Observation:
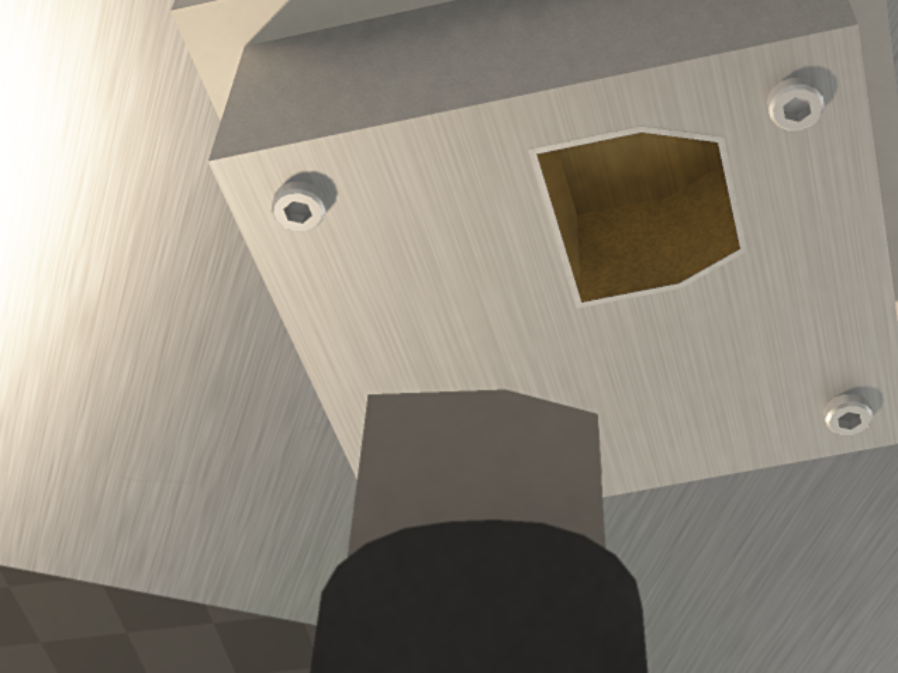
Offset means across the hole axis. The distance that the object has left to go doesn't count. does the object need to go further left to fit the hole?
no
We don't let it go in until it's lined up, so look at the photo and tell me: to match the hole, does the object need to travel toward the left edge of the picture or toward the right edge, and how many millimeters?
Toward the right edge, 11.5 mm
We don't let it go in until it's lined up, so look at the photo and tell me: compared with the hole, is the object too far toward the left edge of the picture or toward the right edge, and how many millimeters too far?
Toward the left edge, 11.5 mm
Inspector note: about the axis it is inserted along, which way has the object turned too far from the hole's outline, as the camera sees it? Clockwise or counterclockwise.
clockwise
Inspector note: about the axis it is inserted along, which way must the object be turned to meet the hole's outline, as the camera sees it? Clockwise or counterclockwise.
counterclockwise
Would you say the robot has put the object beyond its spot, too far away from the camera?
No
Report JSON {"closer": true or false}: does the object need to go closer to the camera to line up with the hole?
{"closer": false}
